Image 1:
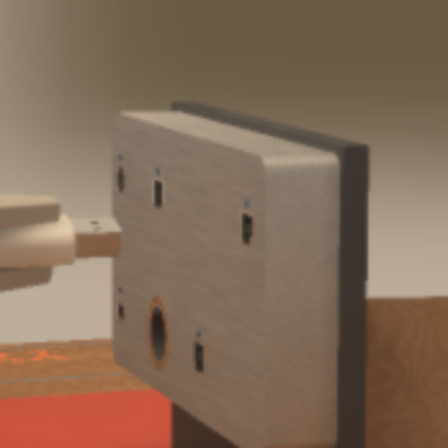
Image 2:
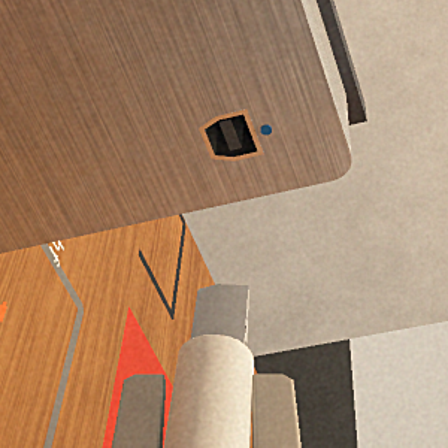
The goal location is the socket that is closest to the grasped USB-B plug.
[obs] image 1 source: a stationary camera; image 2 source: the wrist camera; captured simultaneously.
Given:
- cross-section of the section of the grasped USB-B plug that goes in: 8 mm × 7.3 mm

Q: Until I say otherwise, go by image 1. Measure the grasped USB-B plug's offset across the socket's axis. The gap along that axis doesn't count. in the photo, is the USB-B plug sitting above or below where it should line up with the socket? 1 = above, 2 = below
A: 2
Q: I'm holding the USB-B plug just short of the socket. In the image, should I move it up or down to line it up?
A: up
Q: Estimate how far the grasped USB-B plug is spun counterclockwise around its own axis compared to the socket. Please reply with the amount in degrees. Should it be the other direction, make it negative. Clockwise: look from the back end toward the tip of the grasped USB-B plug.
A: -18.2
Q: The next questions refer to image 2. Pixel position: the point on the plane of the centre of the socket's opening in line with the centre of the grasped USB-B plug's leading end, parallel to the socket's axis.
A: (236, 158)
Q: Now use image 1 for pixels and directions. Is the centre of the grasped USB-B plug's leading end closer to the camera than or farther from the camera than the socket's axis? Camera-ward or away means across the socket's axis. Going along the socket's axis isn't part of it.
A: Closer
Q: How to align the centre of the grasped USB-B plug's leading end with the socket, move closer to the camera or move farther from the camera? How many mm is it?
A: Farther, 4.6 mm
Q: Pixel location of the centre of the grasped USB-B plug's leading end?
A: (117, 238)
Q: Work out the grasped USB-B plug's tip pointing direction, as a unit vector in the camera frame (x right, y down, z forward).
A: [0.96, -0.04, 0.28]
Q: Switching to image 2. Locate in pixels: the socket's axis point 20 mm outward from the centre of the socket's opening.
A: (222, 212)
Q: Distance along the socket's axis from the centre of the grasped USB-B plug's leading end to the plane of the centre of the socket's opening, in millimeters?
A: 34.5 mm
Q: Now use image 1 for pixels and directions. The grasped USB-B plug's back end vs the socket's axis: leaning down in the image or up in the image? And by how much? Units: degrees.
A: Down, 0.3 deg
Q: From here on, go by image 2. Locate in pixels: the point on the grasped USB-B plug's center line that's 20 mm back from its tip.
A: (210, 419)
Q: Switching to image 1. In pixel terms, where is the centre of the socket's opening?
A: (246, 229)
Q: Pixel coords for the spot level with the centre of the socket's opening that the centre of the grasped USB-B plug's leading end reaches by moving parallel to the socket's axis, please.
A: (252, 233)
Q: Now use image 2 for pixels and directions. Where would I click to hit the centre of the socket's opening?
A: (230, 137)
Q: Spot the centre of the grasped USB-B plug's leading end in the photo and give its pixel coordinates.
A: (223, 303)
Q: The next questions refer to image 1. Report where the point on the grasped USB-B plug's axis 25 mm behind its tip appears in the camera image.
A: (16, 242)
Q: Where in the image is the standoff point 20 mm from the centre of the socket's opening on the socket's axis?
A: (169, 232)
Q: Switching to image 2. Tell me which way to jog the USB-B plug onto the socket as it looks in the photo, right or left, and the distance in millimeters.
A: Left, 1.5 millimeters
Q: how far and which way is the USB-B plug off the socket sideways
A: 1.5 mm right
